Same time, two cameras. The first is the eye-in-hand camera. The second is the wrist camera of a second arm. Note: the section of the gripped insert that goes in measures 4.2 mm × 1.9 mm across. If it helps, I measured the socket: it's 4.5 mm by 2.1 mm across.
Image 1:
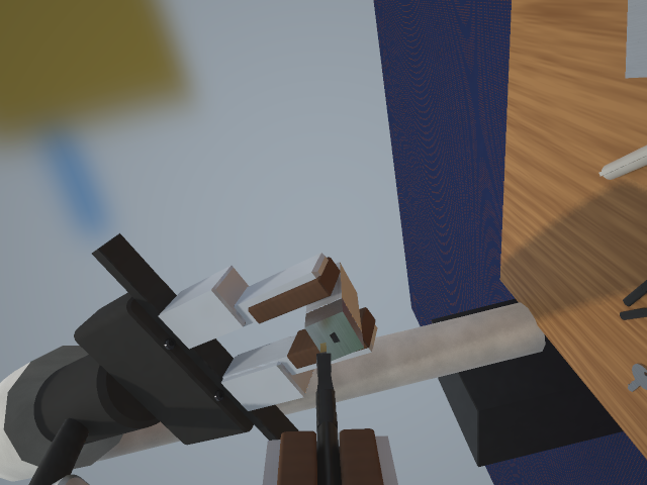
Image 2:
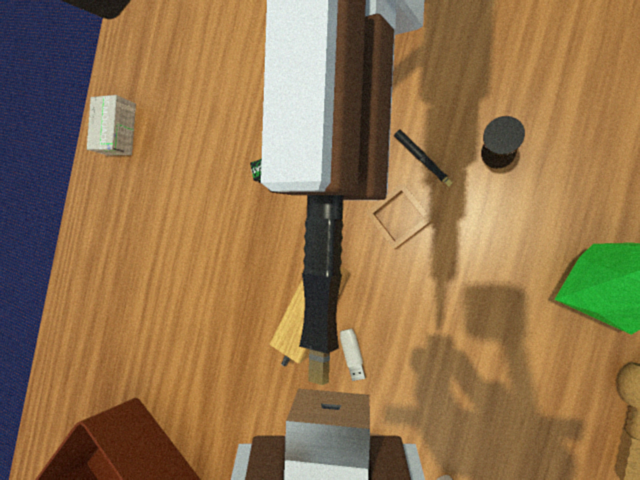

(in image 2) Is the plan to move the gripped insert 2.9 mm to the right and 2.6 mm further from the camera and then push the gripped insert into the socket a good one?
No. Tilt the gripped insert's tail end 3° nearer to the camera, pivoting on its tip. Roll it 26° anticlockwise, as seen from its tail end. Then make that move, and slide it straight in.
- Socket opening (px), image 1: (334, 337)
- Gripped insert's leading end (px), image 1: (323, 347)
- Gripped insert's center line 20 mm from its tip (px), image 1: (325, 393)
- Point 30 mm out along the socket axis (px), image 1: (336, 408)
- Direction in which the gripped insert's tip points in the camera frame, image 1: [-0.03, -0.38, 0.92]
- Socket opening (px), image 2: (330, 406)
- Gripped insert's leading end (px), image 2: (317, 382)
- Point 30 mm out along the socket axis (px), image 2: (336, 266)
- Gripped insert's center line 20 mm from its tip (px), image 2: (321, 284)
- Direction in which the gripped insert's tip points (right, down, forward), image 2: [-0.04, 1.00, 0.04]
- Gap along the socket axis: 6.5 mm
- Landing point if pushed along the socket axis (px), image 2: (316, 412)
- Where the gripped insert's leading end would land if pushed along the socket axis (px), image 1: (323, 335)
